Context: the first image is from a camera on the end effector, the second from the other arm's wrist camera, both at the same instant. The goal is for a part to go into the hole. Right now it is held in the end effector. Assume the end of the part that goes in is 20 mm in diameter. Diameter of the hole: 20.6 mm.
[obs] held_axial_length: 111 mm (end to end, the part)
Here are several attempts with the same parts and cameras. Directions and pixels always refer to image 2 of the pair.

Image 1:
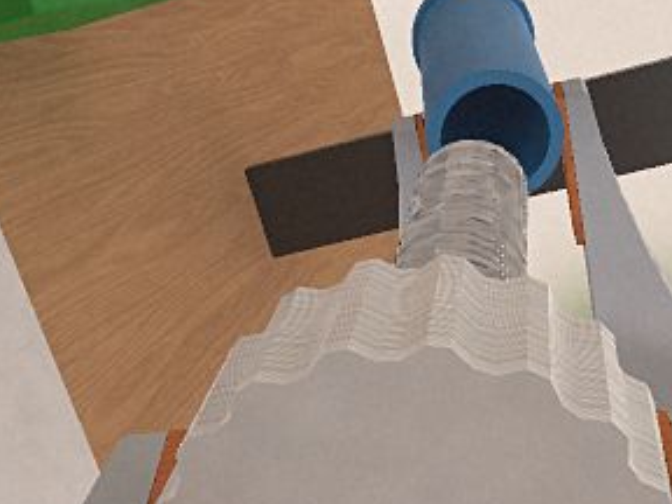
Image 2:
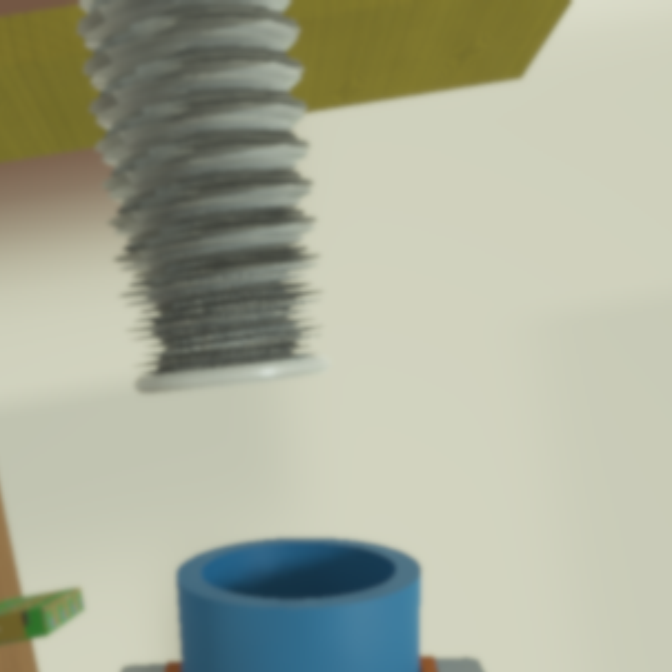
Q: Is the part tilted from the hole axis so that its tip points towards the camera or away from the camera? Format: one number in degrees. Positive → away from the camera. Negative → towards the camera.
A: -6
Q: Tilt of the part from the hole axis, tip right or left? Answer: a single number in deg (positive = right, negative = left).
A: 5
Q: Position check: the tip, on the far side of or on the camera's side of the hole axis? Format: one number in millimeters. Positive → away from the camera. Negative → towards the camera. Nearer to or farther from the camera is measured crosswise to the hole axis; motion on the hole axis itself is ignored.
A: -1
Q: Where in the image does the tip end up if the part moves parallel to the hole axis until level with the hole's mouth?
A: (241, 574)
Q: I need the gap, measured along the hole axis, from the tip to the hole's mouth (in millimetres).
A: 19

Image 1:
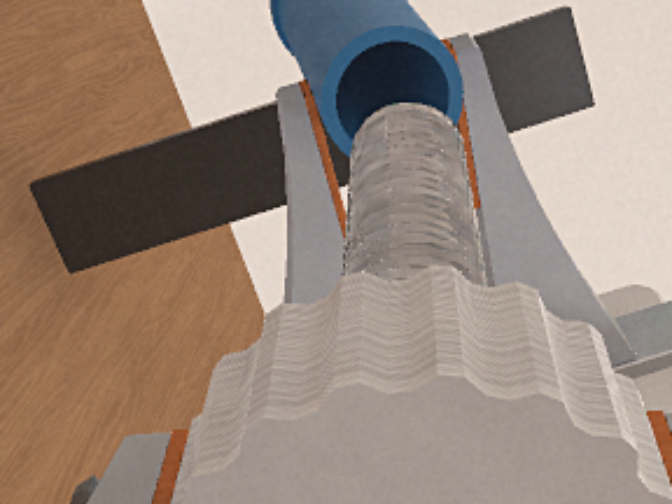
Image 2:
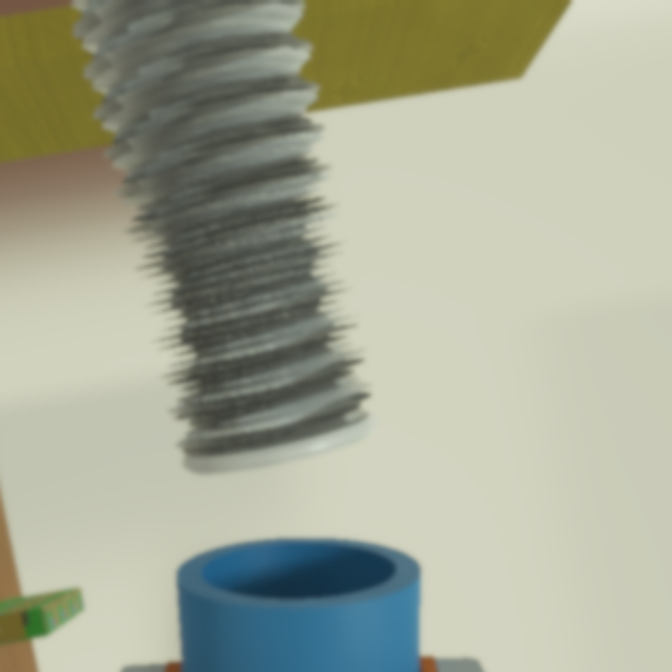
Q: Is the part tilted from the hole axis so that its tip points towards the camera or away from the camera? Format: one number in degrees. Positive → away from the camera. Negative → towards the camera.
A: -3
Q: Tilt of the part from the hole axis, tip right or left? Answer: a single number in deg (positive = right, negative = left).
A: 11
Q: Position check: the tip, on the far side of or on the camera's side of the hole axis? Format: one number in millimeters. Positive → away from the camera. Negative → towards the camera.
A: -5
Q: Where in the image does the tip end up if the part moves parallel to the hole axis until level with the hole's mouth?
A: (285, 584)
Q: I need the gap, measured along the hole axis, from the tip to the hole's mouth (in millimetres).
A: 14

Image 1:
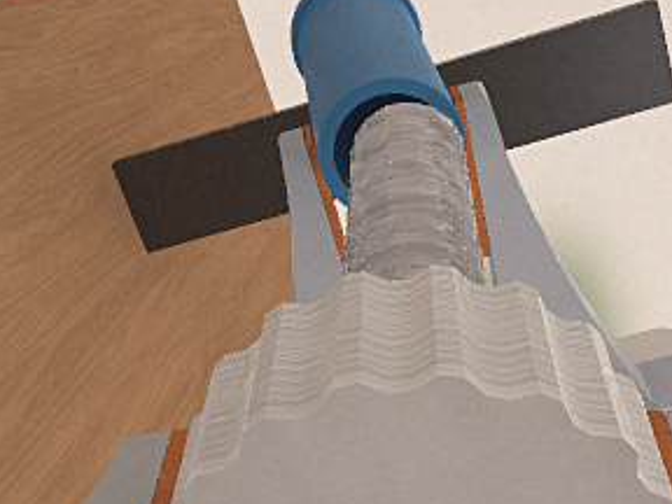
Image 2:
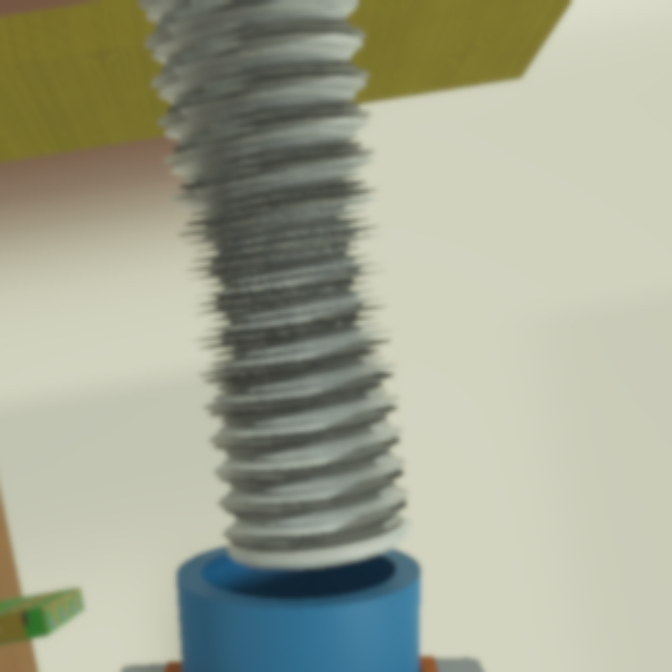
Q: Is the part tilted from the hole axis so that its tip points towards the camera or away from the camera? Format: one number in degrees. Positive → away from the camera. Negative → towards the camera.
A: -2
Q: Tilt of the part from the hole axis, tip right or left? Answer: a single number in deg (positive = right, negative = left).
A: 6
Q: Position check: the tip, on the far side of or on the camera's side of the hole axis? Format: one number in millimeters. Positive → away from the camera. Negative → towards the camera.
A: 0
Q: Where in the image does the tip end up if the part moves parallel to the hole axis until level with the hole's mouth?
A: (319, 569)
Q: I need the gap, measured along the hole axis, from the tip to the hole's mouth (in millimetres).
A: 3

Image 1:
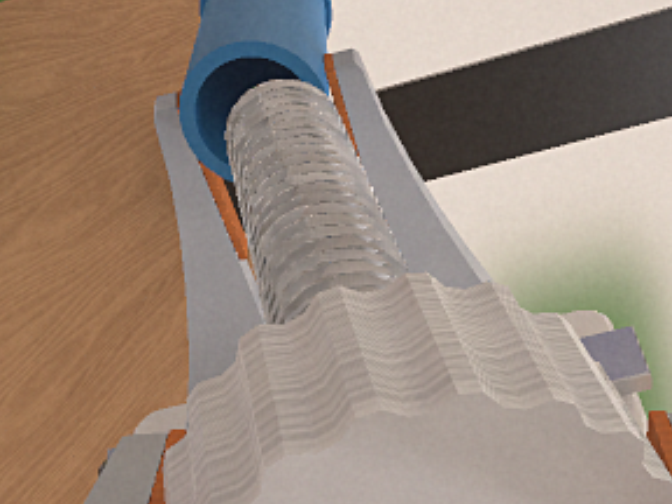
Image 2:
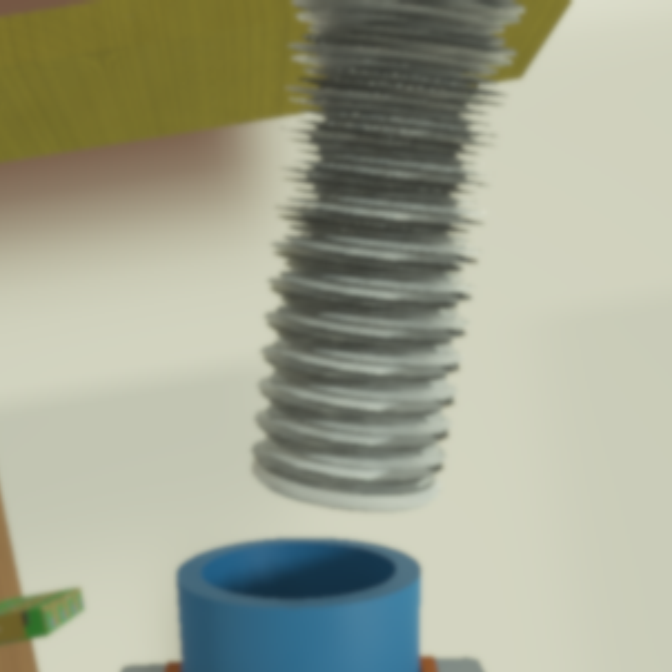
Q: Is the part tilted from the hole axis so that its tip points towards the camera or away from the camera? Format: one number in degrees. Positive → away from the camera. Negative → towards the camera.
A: 4
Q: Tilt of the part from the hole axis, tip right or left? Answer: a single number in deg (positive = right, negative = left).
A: -8
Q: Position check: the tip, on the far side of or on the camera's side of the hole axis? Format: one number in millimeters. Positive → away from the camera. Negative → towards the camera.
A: -1
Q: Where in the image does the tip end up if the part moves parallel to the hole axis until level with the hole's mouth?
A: (345, 570)
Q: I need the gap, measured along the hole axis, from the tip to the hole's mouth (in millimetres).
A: 9
